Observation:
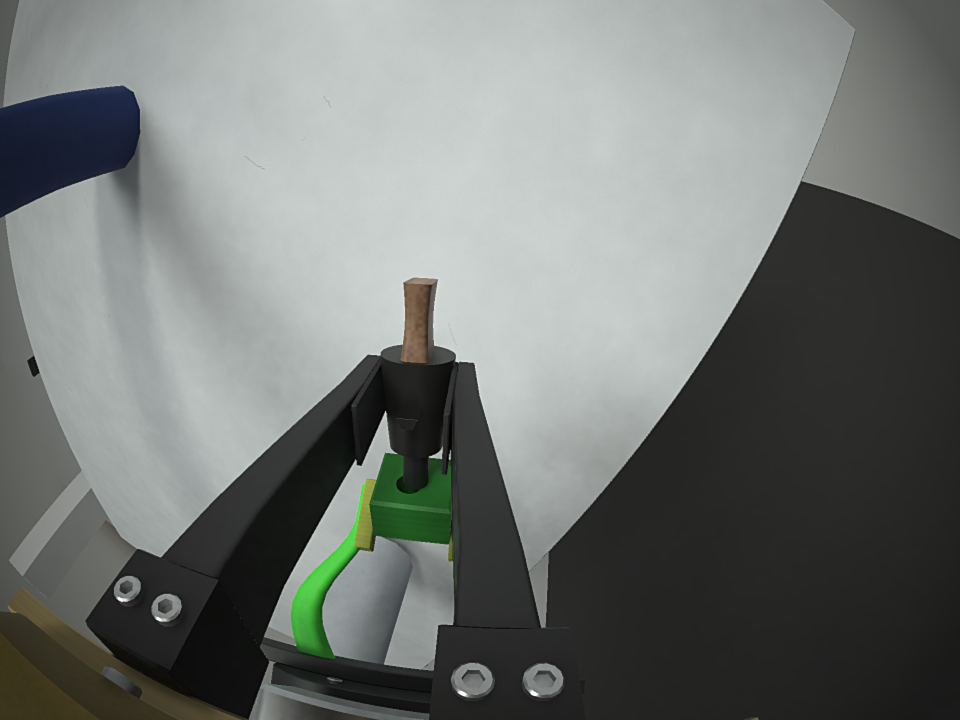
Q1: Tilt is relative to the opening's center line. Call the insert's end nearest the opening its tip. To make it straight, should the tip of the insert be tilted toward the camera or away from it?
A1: The tip should be tilted 12.0° away from the camera.
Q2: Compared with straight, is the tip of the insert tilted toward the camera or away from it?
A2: The tip is tilted 12.0° toward the camera.
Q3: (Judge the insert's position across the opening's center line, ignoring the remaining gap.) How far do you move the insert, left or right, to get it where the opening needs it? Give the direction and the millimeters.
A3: 2.4 mm left
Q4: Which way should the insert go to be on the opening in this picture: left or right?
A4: left
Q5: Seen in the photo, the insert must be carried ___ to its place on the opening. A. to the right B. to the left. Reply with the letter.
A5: B
